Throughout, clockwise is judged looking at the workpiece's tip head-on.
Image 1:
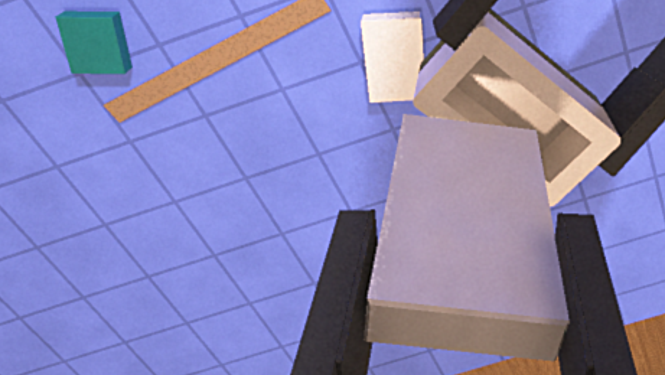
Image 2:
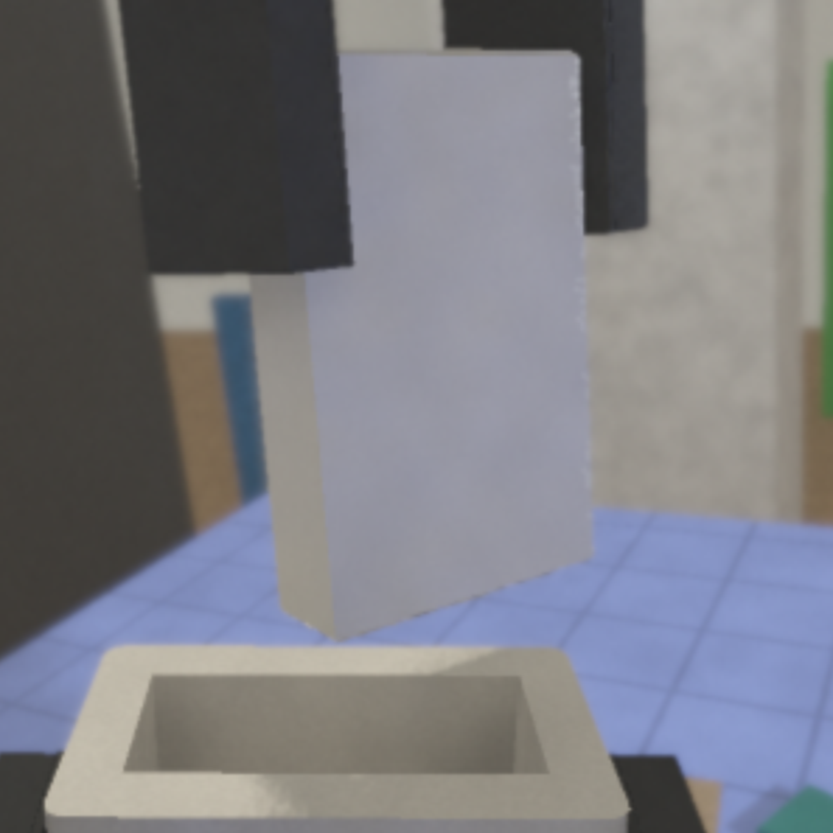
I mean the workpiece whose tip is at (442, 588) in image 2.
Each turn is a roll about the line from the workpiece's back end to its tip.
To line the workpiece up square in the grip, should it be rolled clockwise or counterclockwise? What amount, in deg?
8 degrees clockwise
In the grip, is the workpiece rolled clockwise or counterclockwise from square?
counterclockwise
